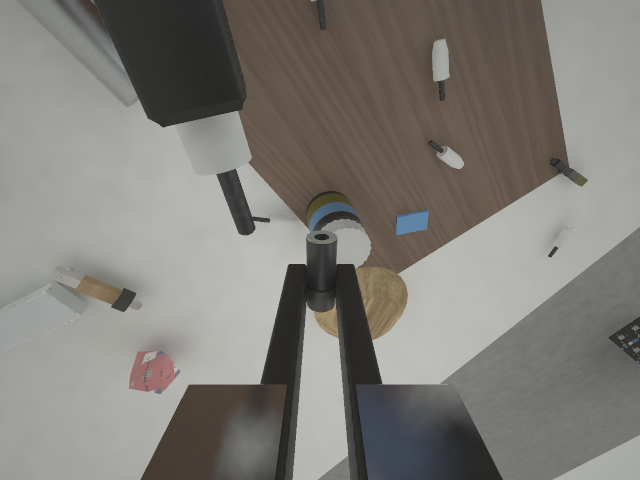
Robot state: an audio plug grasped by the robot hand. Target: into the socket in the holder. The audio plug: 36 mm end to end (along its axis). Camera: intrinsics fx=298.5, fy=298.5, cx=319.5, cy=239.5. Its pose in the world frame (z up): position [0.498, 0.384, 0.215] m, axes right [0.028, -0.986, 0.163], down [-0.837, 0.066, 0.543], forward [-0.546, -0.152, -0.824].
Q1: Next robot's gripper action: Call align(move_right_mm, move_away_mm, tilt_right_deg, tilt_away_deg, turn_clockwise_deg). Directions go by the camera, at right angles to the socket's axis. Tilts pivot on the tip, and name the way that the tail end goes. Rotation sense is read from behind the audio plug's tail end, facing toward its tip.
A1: align(17.1, 20.7, 11, 6, 0)
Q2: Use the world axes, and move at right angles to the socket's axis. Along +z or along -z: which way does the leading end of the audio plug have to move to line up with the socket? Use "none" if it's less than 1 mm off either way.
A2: -z
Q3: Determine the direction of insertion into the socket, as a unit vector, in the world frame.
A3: [-0.99, 0.00, 0.12]
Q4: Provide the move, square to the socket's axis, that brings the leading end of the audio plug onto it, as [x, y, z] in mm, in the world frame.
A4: [-2.4, -18.3, -19.4]
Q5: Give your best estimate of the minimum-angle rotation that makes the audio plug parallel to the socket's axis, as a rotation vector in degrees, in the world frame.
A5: [-1, 5, -11]
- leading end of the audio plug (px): [247, 232]
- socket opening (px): [321, 237]
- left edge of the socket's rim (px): [314, 237]
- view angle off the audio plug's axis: 62.7 deg
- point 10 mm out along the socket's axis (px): [322, 203]
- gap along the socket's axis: 11.7 mm
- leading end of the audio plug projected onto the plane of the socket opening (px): [253, 281]
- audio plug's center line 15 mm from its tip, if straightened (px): [239, 154]
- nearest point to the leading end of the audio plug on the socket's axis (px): [322, 197]
